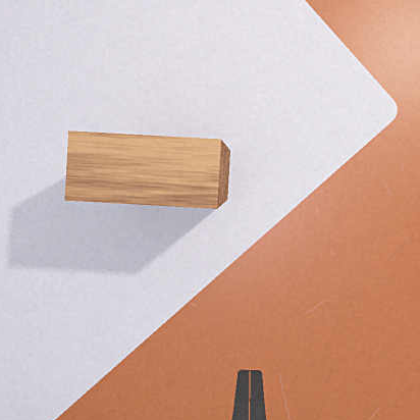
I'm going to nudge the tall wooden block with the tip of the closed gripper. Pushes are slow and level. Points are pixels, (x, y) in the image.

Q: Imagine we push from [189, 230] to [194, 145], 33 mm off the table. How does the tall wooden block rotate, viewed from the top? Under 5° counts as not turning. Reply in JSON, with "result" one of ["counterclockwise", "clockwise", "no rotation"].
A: {"result": "counterclockwise"}
